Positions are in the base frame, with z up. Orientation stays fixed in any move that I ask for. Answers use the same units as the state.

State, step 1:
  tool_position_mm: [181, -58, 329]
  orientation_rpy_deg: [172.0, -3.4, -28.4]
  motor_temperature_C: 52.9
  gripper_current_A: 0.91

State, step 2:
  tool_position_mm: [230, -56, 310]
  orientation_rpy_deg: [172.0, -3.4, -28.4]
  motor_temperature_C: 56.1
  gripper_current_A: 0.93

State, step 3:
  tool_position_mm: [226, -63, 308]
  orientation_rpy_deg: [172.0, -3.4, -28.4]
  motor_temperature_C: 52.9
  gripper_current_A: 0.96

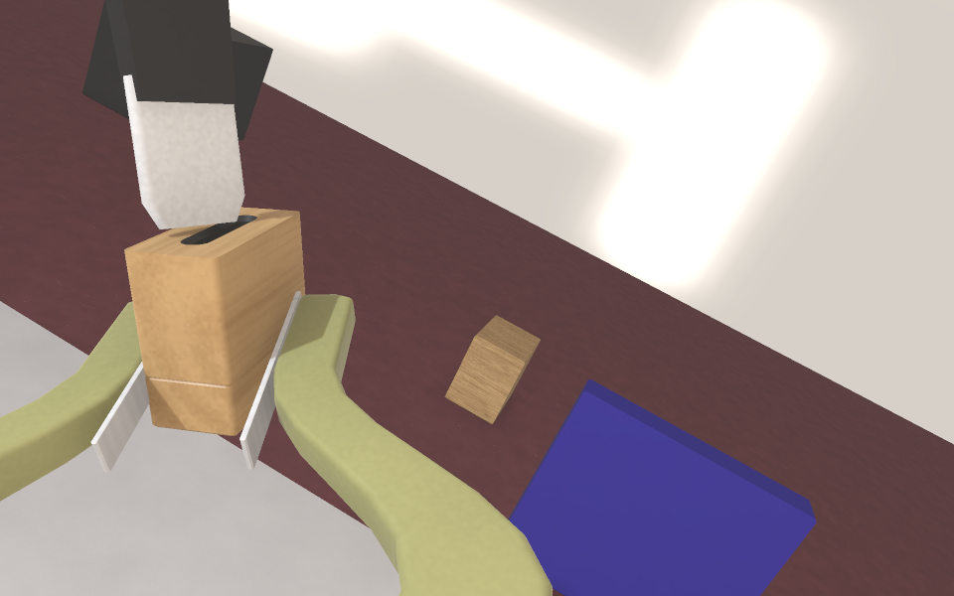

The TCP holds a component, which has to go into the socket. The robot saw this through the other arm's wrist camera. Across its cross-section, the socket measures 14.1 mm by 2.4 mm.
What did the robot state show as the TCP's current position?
[226, -63, 308]
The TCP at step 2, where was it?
[230, -56, 310]
